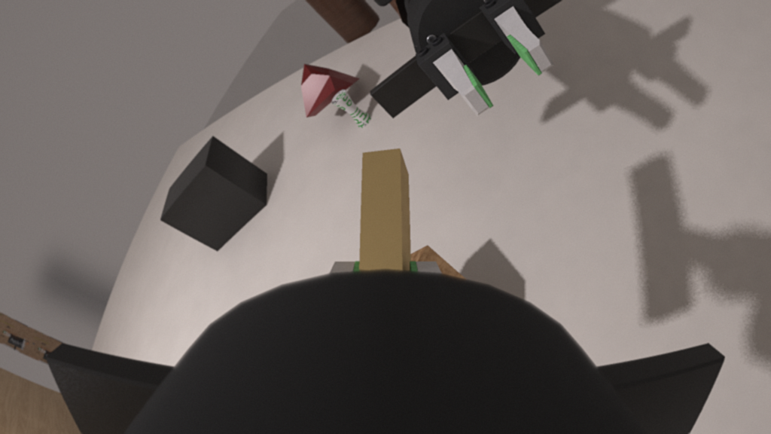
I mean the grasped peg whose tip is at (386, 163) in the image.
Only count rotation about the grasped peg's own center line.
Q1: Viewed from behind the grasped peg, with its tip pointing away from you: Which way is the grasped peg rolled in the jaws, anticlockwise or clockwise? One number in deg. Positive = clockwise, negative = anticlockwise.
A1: -12
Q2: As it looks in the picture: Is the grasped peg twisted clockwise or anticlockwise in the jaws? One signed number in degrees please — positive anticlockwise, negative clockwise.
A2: 12
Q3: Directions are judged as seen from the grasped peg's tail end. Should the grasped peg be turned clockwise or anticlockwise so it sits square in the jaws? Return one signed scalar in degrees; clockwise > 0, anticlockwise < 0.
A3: 12
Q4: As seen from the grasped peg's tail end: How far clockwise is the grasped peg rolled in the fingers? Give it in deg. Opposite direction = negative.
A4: -12
